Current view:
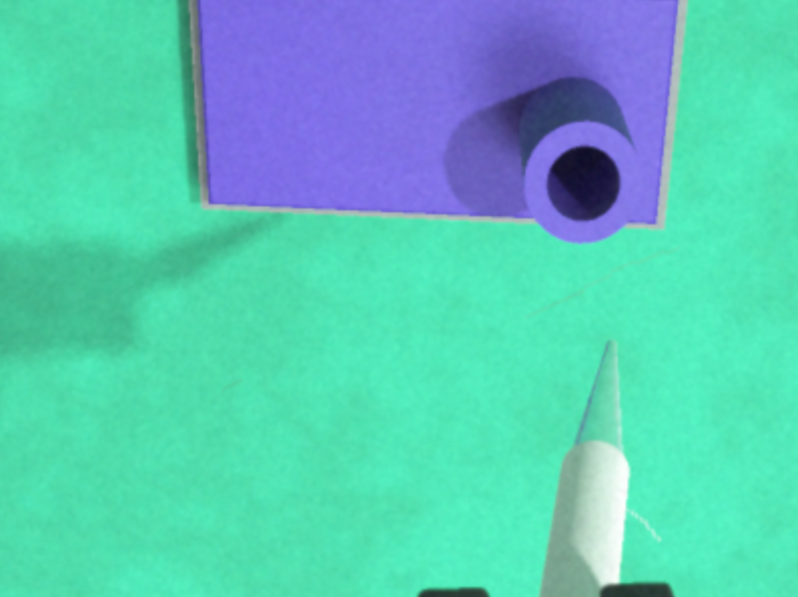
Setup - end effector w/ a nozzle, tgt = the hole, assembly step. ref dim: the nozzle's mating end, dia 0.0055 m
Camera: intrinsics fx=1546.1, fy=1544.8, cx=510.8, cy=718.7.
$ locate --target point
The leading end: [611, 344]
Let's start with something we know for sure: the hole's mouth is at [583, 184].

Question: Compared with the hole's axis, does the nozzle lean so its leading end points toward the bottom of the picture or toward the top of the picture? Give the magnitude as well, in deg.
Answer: Up, 4 degrees

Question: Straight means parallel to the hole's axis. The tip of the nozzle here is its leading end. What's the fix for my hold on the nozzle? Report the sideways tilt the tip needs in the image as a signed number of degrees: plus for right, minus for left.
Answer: -7°

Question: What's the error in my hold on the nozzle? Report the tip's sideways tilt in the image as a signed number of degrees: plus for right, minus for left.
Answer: 7°

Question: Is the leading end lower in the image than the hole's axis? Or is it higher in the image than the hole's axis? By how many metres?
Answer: Higher, 0.0024 m

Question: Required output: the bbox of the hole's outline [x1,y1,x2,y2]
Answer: [546, 145, 620, 221]

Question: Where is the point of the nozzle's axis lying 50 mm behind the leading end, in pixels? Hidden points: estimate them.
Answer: [580, 575]

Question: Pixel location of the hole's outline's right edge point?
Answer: [620, 183]

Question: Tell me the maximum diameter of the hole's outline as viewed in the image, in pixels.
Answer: 77 px

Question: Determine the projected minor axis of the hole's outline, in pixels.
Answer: 73 px

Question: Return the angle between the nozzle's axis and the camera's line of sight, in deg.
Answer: 23 degrees

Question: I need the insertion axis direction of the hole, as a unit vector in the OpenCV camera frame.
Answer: [-0.02, -0.55, 0.84]

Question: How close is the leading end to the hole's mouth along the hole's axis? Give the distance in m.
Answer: Unclear when looking along the axis: roughly 0.0660 to 0.0930 m. A side view would settle it.

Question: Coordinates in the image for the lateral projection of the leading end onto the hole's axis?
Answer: [623, 364]

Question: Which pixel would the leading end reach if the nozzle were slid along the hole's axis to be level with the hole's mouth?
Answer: [574, 168]

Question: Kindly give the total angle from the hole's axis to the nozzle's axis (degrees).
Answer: 8 degrees
